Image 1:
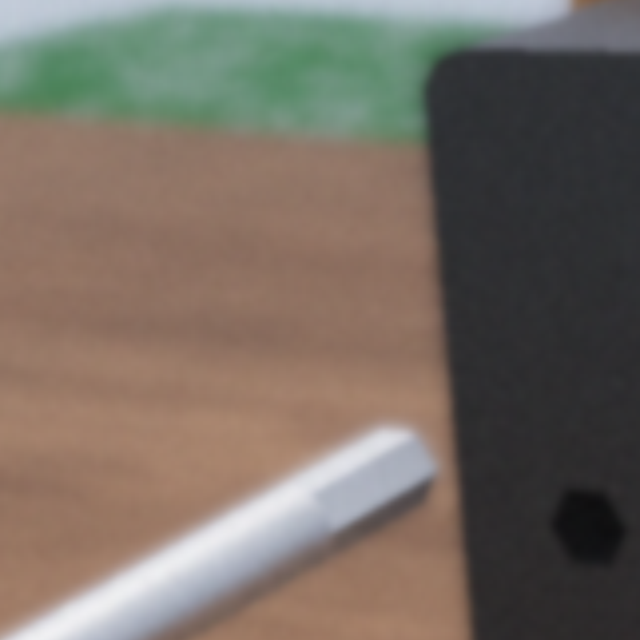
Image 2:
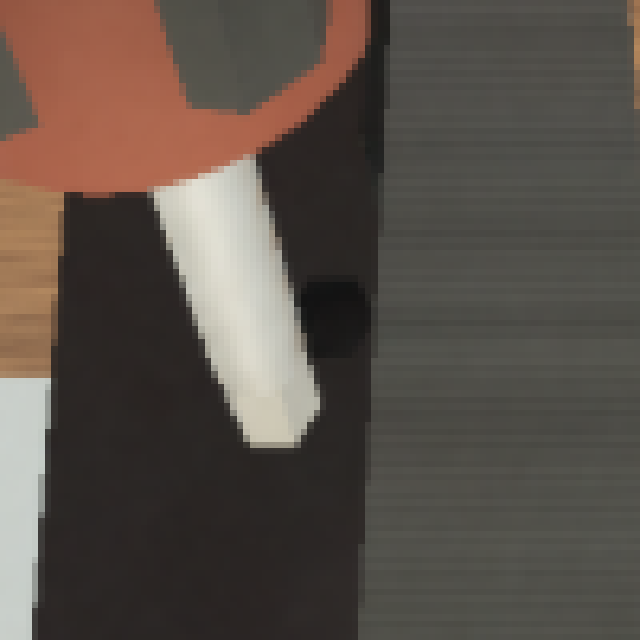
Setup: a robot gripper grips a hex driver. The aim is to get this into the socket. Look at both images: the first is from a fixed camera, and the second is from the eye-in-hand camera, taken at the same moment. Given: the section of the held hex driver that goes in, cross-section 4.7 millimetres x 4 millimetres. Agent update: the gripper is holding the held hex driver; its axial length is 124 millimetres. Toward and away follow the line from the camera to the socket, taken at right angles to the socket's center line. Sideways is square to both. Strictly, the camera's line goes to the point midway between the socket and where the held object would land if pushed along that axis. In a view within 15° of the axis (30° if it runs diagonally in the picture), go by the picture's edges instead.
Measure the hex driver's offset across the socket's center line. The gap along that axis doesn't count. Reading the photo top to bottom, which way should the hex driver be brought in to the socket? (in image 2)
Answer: Toward the top

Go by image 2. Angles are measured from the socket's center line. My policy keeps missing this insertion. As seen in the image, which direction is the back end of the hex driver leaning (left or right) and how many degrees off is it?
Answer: Right, 3.1 degrees

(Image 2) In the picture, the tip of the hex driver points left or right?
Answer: left

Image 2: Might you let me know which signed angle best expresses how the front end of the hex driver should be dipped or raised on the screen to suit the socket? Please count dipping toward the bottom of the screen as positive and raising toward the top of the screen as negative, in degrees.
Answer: -5.4°
